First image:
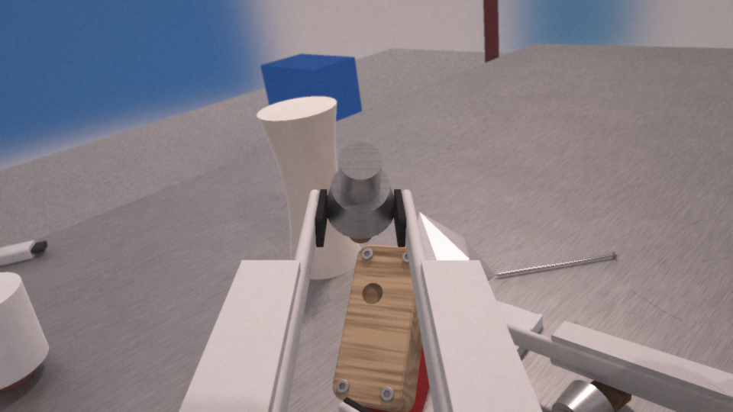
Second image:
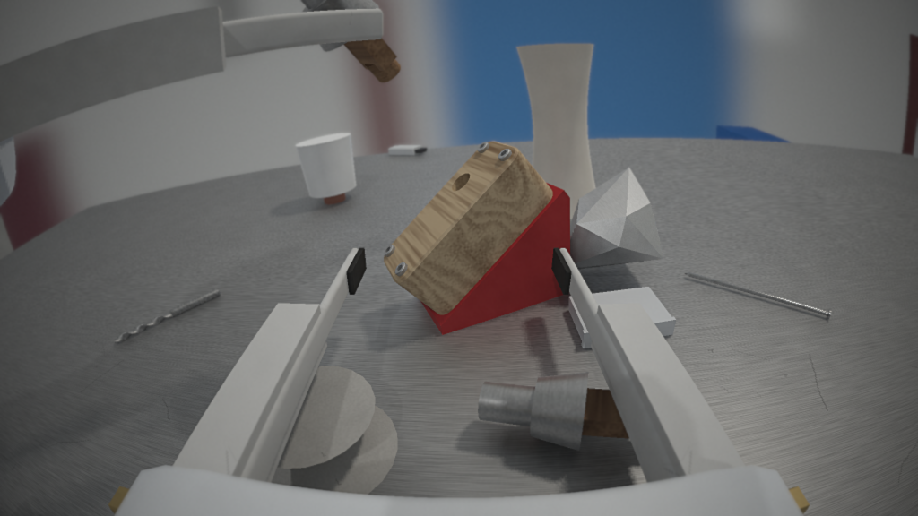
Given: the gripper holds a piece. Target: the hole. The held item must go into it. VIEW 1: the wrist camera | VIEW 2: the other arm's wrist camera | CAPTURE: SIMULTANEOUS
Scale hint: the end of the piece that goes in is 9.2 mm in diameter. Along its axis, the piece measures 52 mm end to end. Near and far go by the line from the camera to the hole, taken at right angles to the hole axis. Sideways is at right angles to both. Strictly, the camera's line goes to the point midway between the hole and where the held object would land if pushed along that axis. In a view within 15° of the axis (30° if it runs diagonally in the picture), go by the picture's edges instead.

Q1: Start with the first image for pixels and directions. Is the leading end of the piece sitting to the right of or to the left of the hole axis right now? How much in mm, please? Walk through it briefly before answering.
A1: Tip at (360, 232), hole at (372, 293)
Gap along the axis ≈ 52.5 mm
Pushed straight in, it lands at (396, 276)
Its miss has a component of 24.6 px to the right
Scale that way ≈ 2.16 px/mm
Offset = 24.6 / 2.16 = 11.4 mm
So: Right, 11.4 mm
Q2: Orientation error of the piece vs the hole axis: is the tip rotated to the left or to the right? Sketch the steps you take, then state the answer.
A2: Tip at (360, 232)
50 mm back along its center line: (360, 164)
If it were straight, that would be at (305, 163)
The difference has a component of 53.2 px to the right
At about 3.46 px/mm, that's 53.2 / 3.46 = 15.4 mm
Its tail end leans asin(15.4 / 50) = 18° that way, so its tip points to the left
So: Left
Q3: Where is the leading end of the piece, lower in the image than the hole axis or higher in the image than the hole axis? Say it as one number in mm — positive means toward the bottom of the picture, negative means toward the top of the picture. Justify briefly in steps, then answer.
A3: Tip at (360, 232), hole at (372, 293)
Gap along the axis ≈ 52.5 mm
Pushed straight in, it lands at (396, 276)
Its miss has a component of 14.3 px toward the top of the picture
Scale that way ≈ 2.15 px/mm
Offset = 14.3 / 2.15 = 6.7 mm
So: -6.7
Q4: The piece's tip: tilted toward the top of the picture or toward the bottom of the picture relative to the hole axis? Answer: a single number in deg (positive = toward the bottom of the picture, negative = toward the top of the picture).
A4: -2
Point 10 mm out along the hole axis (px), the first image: (365, 286)
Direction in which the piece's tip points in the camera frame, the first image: [0.00, 0.42, 0.91]
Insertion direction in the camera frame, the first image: [0.31, 0.43, 0.85]
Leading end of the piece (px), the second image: (390, 74)
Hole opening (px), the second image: (460, 182)
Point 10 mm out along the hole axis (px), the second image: (444, 166)
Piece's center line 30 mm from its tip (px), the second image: (335, 11)
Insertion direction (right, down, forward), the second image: [0.64, 0.56, 0.52]
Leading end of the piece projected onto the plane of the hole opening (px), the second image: (485, 171)
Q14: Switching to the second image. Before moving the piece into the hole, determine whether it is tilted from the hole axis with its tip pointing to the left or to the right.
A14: Left
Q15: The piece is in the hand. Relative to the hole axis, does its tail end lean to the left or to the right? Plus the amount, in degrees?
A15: Right, 4 degrees
